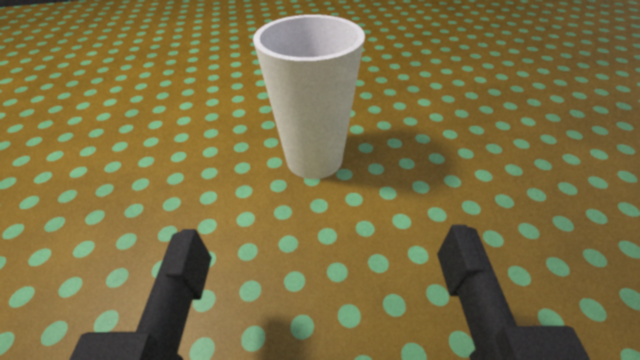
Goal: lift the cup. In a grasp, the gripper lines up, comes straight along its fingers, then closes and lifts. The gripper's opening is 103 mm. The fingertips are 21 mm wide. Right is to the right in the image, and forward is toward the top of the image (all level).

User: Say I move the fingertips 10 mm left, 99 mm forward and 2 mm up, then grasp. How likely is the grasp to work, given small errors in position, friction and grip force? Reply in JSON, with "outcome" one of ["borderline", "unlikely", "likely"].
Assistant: {"outcome": "borderline"}

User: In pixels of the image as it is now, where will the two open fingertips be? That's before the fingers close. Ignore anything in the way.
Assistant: (228, 109) and (386, 106)
